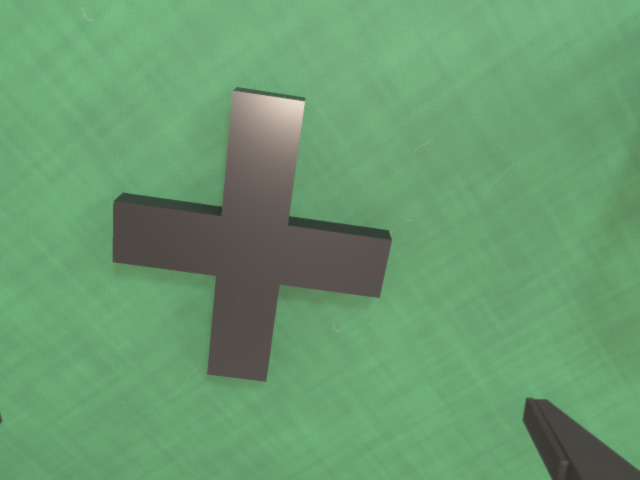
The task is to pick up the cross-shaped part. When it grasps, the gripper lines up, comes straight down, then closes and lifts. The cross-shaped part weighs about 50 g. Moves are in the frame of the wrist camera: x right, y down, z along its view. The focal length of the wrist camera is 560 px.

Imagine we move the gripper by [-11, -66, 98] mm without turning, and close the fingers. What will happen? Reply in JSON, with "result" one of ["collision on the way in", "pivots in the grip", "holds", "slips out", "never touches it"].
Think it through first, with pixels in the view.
Open fingertips: [130, 134] and [390, 134]
Their height above the table: 16 mm
Way in: clear.
Between the pads: nothing. They close 5 mm short of it.
Answer: {"result": "never touches it"}

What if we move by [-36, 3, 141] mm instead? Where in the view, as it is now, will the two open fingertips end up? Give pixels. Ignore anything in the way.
[104, 315] and [318, 315]
